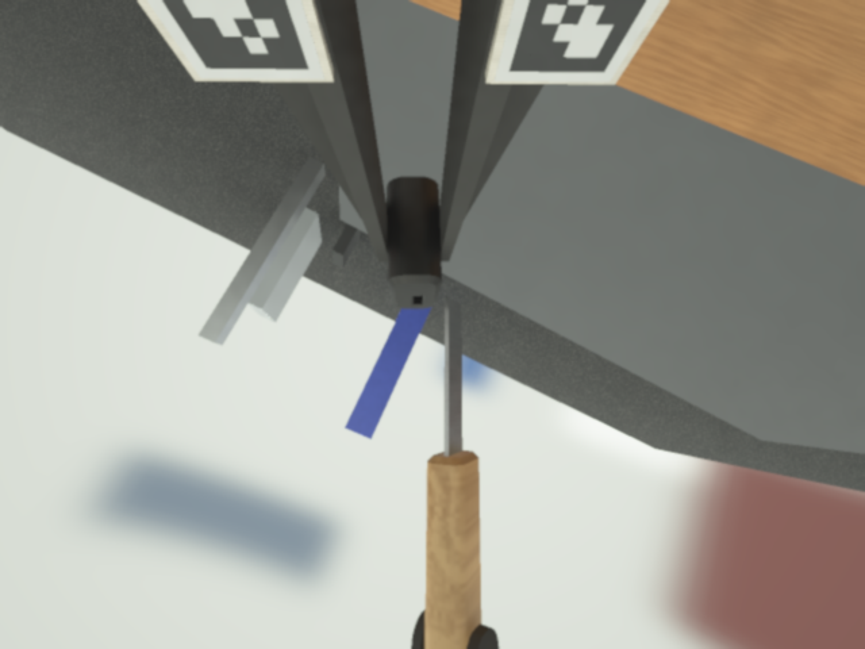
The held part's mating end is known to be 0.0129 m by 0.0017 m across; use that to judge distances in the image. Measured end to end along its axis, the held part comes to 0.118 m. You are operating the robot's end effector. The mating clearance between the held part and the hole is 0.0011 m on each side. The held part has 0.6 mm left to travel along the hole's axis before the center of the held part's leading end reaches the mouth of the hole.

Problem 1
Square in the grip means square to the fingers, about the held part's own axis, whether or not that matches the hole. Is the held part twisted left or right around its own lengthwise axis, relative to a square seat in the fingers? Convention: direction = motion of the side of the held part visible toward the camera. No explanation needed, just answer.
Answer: Right

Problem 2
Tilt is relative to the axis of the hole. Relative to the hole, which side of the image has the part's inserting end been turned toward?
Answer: Right

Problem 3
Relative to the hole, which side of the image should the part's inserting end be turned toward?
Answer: Left

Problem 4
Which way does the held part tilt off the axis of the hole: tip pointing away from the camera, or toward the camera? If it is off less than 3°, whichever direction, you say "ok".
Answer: ok

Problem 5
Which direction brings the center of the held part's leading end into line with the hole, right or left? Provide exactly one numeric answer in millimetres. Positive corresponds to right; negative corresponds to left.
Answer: -13.7

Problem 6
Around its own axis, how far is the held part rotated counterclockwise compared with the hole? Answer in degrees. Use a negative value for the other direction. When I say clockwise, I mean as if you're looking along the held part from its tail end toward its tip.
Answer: +28.2
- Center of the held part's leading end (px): (453, 300)
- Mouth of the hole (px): (417, 301)
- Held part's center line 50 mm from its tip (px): (453, 437)
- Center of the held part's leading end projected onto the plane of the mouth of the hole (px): (453, 298)
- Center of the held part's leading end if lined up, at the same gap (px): (417, 302)
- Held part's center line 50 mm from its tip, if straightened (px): (458, 436)
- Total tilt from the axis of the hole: 2.2°
